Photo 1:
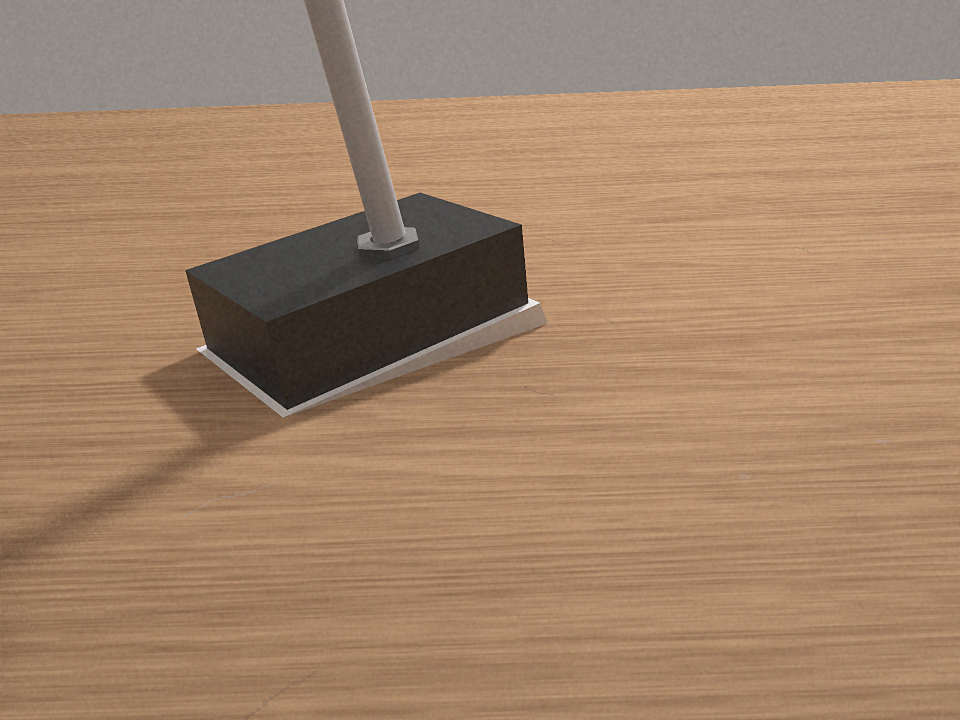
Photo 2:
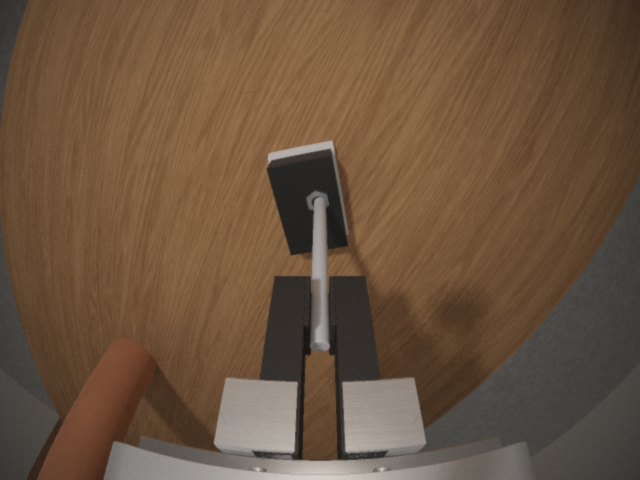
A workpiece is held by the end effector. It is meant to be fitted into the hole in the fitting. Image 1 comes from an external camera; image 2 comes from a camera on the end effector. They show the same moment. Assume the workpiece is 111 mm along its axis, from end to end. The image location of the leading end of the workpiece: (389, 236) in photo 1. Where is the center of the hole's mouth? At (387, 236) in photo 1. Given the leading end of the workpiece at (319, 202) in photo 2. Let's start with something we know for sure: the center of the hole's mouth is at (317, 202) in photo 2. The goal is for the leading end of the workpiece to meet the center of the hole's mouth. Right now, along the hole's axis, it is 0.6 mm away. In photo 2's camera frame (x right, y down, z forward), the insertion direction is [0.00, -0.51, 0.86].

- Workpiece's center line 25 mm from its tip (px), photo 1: (361, 134)
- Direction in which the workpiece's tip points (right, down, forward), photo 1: [0.20, 0.84, 0.51]
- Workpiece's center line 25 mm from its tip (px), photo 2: (319, 223)
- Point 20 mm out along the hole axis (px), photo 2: (317, 215)
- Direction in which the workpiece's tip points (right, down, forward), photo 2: [0.00, -0.60, 0.80]
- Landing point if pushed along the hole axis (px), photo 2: (319, 202)
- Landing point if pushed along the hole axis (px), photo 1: (389, 238)

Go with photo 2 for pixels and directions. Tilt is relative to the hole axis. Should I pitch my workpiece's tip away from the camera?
Yes.

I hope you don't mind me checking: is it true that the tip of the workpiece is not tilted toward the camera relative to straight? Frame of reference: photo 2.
No

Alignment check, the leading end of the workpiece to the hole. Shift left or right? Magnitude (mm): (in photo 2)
1 mm left

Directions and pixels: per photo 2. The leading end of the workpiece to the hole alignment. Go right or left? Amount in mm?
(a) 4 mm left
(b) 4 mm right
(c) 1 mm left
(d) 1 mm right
c

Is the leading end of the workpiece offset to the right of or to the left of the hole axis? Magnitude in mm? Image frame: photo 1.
1 mm right

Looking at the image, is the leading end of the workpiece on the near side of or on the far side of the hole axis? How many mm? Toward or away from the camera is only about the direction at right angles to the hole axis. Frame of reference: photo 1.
1 mm to the near side

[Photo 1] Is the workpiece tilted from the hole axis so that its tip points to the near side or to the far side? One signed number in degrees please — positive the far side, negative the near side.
2

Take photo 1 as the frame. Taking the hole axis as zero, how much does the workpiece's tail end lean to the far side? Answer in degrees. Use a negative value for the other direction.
-2
